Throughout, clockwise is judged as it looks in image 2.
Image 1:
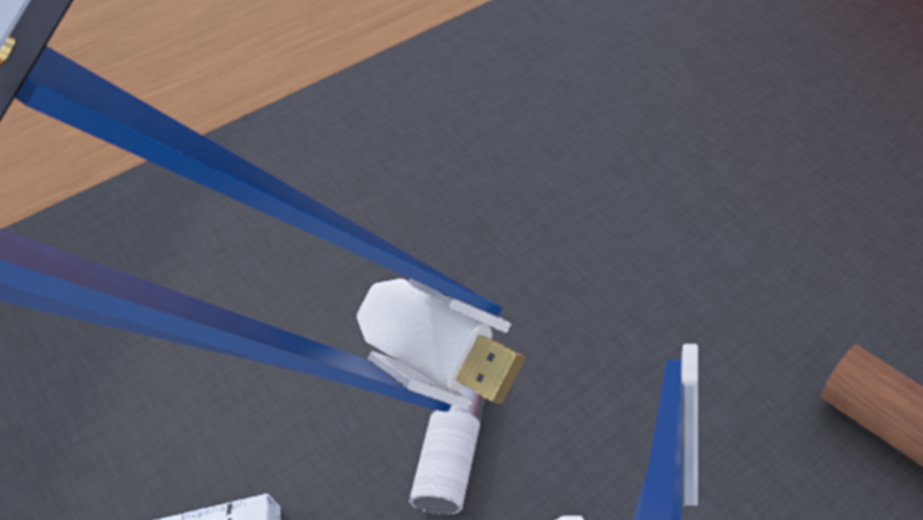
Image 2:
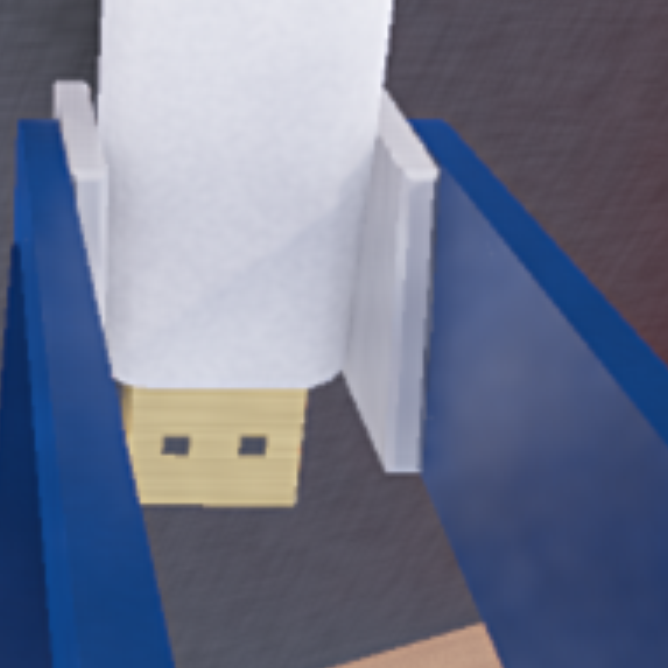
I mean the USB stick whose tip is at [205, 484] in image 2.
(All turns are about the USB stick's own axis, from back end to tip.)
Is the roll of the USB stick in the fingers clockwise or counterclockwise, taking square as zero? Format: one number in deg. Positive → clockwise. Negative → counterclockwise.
0.6
